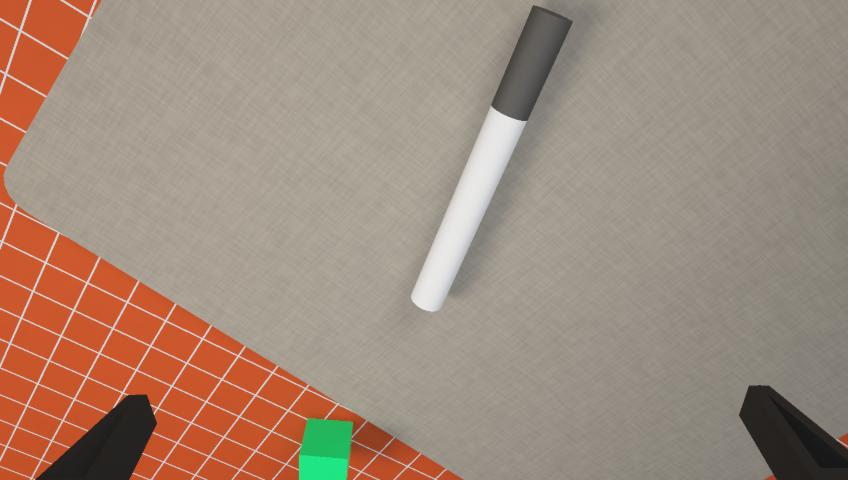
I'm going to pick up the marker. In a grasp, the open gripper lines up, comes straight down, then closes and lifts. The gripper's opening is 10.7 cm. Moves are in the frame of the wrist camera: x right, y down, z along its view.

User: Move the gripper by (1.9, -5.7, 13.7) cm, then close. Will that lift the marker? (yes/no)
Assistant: no

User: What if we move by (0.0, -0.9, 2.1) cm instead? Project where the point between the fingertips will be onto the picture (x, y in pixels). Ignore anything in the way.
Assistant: (442, 335)

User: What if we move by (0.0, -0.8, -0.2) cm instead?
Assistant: (445, 362)

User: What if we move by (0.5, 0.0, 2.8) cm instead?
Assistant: (461, 372)

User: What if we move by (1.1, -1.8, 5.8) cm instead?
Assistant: (477, 281)

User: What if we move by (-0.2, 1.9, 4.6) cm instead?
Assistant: (430, 428)

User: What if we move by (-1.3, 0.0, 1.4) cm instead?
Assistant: (381, 386)
